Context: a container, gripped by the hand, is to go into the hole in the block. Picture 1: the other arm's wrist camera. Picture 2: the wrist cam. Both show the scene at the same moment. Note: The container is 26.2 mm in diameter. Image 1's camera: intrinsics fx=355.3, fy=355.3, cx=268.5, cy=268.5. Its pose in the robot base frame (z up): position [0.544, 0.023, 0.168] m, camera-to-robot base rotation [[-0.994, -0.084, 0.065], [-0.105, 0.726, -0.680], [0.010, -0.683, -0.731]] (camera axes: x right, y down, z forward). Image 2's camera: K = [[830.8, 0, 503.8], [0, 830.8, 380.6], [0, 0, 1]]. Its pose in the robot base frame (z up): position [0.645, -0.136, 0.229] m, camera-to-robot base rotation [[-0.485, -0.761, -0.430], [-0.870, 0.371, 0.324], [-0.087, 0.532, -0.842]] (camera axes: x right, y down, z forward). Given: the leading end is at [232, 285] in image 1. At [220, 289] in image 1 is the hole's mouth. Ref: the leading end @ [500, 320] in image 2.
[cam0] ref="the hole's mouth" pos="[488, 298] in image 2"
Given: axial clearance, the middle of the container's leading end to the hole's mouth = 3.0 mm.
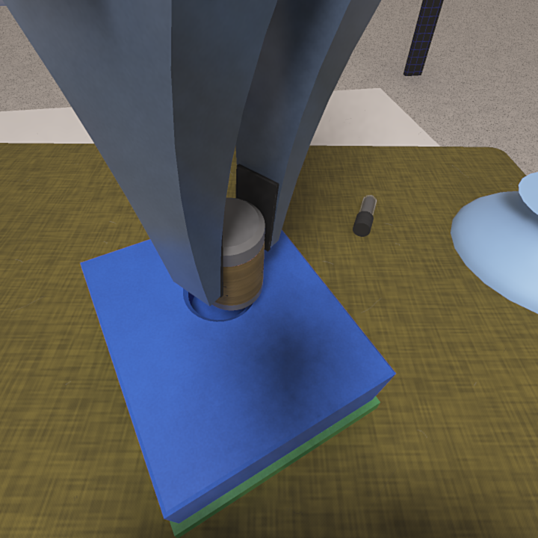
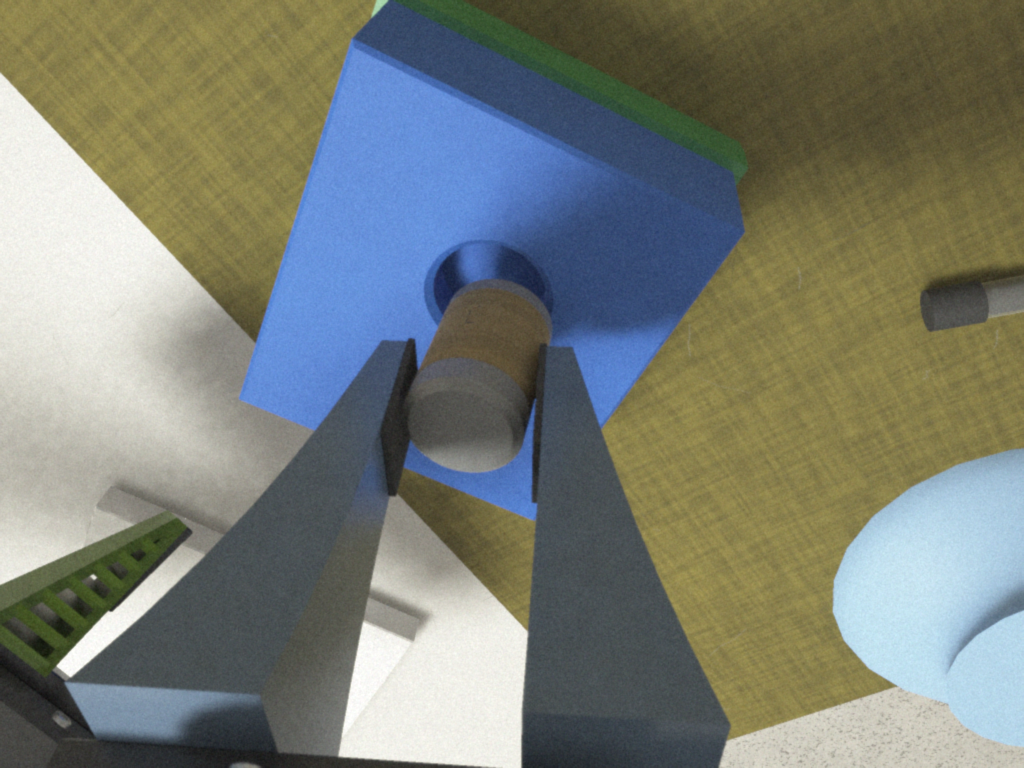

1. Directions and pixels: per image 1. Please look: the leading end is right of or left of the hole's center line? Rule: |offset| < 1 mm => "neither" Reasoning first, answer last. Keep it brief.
Leading end at [232, 285], hole at [220, 289]
Gap along the axis ≈ 3.0 mm
Pushed straight in, it lands at [232, 289]
Its miss has a component of 12.6 px right
Scale that way ≈ 2.29 px/mm
Offset = 12.6 / 2.29 = 5.5 mm
=> Right
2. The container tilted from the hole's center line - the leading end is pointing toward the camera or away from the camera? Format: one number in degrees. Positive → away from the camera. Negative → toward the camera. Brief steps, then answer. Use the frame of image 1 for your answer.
If it were straight, the container would be seen about 35° from end-on
It's seen about 32° from end-on
Its tail end leans 35 - 32 = 3° toward the camera, so its leading end points away from the camera
=> 3
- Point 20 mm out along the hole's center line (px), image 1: [217, 261]
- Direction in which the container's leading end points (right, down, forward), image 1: [-0.03, 0.56, 0.83]
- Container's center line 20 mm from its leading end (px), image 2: [482, 370]
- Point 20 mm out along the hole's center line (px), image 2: [475, 345]
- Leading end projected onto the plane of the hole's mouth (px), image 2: [502, 314]
